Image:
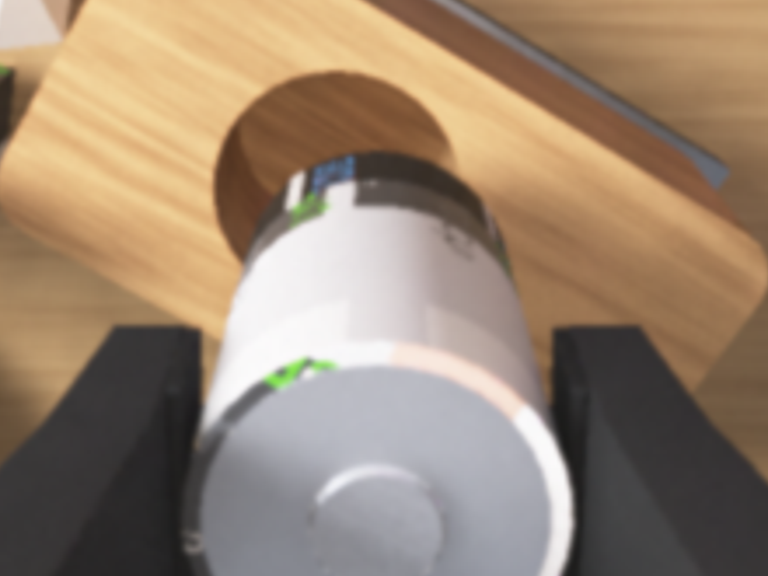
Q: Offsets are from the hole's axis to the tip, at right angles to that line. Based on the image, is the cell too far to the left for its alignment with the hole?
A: No
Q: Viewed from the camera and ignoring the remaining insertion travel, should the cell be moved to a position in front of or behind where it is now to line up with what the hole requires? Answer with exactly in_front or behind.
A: in_front
